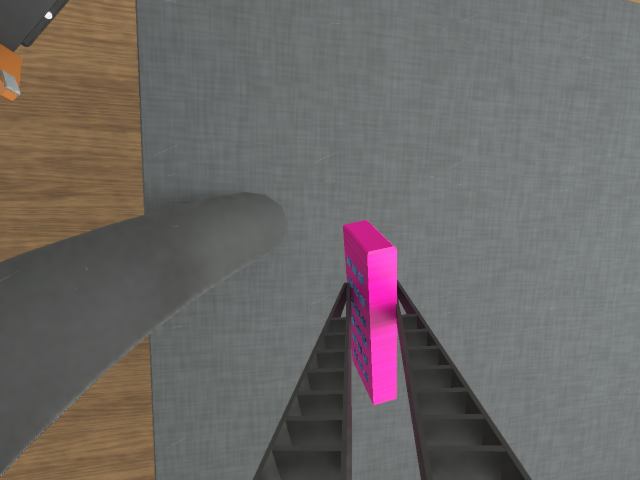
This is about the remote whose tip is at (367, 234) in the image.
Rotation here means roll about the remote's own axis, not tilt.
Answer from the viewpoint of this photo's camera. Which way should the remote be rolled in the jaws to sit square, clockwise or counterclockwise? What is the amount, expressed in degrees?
Clockwise, 19.4°
